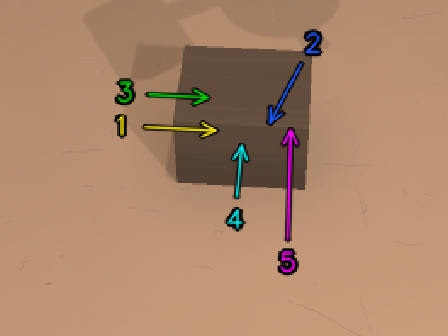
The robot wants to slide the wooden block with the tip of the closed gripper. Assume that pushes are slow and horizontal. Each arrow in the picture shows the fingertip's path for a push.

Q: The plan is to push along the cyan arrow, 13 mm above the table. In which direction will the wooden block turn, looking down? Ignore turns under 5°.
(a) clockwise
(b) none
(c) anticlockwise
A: b

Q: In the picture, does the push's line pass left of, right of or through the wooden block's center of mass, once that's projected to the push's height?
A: Through it

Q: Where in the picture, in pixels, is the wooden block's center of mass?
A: [244, 117]

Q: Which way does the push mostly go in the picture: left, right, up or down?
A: up

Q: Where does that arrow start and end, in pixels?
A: From [236, 196] to [241, 146]
